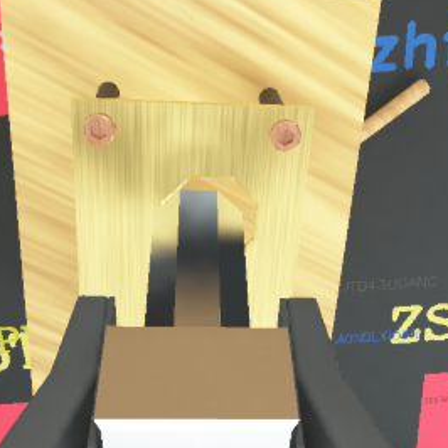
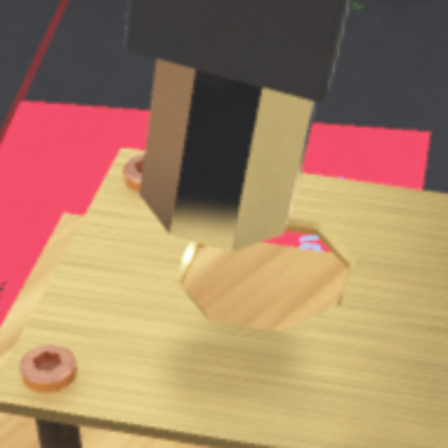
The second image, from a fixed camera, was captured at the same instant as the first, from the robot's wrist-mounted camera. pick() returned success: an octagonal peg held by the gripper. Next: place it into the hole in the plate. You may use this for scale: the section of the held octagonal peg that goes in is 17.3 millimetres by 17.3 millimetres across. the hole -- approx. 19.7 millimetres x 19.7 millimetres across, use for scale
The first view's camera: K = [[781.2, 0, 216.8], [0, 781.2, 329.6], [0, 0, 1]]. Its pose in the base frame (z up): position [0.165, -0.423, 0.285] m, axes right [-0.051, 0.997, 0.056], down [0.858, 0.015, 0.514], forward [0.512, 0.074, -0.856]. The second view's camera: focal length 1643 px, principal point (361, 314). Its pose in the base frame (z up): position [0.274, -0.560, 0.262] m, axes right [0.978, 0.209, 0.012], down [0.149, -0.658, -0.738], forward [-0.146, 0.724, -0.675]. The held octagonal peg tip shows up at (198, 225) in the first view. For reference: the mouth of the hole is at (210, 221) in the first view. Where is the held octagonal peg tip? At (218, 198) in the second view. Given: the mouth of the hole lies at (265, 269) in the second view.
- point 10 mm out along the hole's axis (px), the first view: (212, 241)
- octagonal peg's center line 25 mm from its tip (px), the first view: (197, 307)
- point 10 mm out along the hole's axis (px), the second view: (263, 205)
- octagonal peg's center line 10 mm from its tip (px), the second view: (229, 134)
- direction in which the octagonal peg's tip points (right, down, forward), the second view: [-0.19, 0.68, 0.71]
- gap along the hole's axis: 12.8 mm
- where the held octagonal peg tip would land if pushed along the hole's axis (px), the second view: (223, 281)
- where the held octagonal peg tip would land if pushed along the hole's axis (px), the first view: (196, 201)

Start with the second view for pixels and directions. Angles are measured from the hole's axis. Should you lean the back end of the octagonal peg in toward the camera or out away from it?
away

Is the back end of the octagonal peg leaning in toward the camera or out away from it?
toward

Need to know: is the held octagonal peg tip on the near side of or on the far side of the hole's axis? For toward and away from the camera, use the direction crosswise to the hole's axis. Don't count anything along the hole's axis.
near side

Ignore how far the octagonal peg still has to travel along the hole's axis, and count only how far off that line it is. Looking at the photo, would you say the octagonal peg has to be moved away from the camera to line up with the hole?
Yes

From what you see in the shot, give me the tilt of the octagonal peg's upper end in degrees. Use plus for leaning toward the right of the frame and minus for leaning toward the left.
10°

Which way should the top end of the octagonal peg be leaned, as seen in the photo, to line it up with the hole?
Left

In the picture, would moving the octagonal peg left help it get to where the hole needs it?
No

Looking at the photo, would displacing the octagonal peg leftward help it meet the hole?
No
